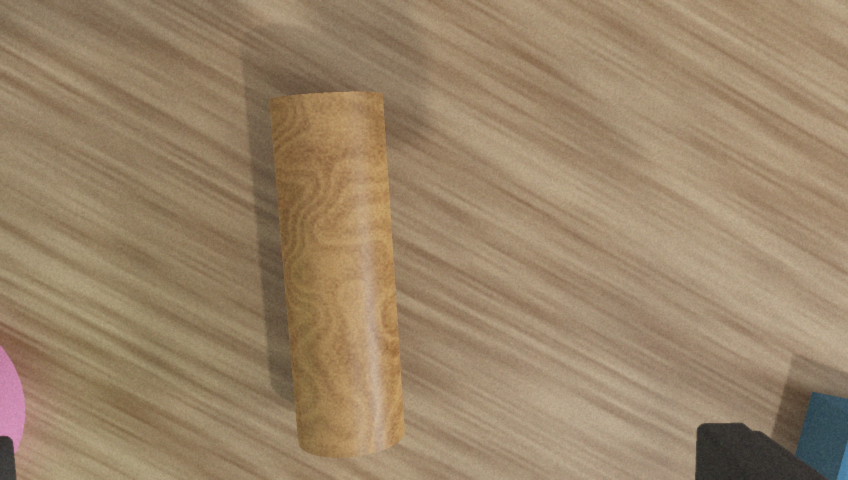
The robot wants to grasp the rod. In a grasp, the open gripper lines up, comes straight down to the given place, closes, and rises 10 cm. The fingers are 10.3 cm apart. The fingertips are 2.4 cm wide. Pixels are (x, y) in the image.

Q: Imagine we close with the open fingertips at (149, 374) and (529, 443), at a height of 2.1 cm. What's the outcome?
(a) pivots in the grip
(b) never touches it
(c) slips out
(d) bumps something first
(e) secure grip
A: c
